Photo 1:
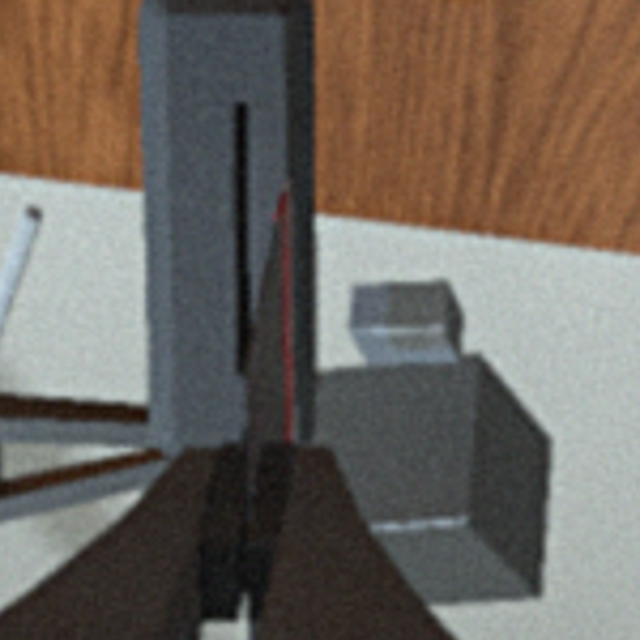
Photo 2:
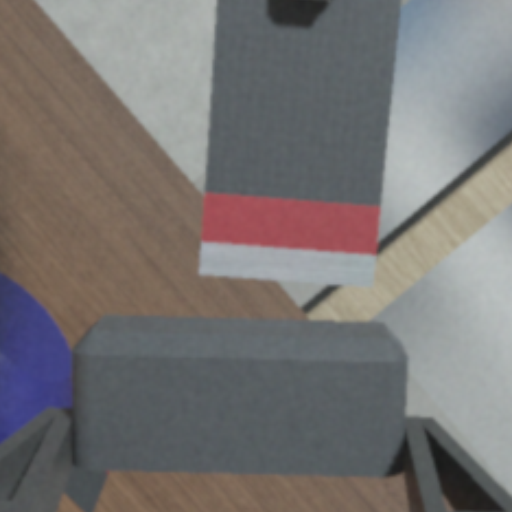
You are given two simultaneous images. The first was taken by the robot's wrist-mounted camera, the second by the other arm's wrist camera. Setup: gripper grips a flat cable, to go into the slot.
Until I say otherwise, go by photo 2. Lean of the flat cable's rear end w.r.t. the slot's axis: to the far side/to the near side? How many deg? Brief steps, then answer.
If it were straight, the flat cable would be seen about 80° from end-on
It's seen about 78° from end-on
Its rear end leans 80 - 78 = 2° to the near side, so its tip points to the far side
=> 2° to the near side
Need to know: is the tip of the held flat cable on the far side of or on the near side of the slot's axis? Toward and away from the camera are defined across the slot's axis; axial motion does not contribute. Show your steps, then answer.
Photo 2: tip at (286, 280), slot at (247, 324)
Photo 1: tip at (290, 312), slot at (243, 240)
Let g be the gap along the axis, d the offset away from photo 2's camera, and s the offset to the right in photo 2
s ≈ 4.7 mm
In photo 2 it looks 5.5 mm out along the axis: 0.98 g + 0.21 d = 5.5
In photo 1 it looks 4.6 mm across the axis (right is positive): 0.98 d + 0.2 s = 4.6
Solving: g = 4.8 mm, d = 3.7 mm
=> far side
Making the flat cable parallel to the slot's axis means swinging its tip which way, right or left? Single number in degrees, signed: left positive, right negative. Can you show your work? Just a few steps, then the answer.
Tip at (286, 280)
30 mm back along its center line: (306, 29)
If it were straight, that would be at (292, 29)
The difference has a component of 13.6 px right
At about 8.45 px/mm, that's 13.6 / 8.45 = 1.6 mm
Its rear end leans asin(1.6 / 30) = 3° that way, so its tip points left
=> -3
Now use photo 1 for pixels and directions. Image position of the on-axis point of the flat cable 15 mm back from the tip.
(278, 377)
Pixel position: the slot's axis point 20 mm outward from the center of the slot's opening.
(231, 305)
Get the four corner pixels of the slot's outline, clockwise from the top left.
(235, 103), (248, 103), (251, 372), (239, 372)
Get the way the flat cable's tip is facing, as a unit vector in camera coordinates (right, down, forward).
[0.00, -0.33, 0.95]
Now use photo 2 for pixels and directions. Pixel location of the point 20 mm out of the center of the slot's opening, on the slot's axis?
(250, 156)
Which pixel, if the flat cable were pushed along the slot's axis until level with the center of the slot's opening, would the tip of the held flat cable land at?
(285, 318)
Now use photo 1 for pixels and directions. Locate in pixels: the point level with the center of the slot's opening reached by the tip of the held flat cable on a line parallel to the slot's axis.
(291, 296)
